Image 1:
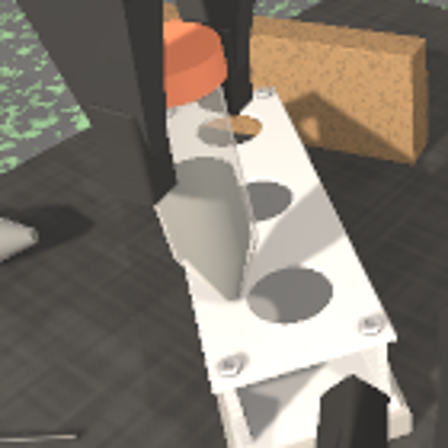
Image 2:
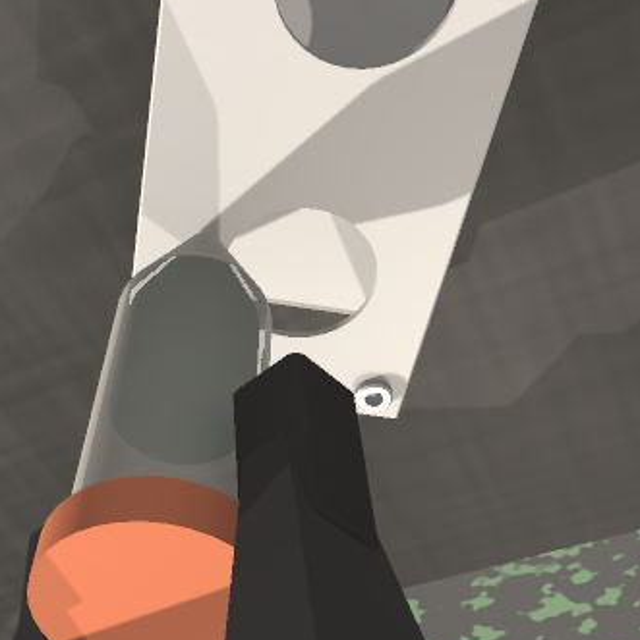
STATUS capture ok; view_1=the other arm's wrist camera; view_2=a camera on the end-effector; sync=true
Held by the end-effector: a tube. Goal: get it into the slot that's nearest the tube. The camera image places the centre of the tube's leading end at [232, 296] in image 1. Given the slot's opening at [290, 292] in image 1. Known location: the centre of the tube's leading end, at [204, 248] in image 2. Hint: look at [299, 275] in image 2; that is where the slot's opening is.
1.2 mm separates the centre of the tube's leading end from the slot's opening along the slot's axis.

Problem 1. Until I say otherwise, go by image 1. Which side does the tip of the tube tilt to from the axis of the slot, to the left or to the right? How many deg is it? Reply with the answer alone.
0°

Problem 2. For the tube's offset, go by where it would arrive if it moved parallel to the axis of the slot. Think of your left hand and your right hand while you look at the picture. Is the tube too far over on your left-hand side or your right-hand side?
It's too far over on the left-hand side.

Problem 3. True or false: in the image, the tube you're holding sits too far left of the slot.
True

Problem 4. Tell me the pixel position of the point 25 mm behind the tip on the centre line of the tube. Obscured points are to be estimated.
[211, 227]

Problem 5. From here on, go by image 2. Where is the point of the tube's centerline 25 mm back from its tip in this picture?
[191, 342]

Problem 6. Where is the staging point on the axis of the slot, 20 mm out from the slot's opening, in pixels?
[299, 351]

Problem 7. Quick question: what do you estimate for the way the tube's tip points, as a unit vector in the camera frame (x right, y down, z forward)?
[0.09, -0.64, 0.76]

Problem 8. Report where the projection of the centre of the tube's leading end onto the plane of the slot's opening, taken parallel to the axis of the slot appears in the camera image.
[205, 244]

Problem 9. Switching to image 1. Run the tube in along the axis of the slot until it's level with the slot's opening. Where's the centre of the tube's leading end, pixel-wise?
[233, 299]
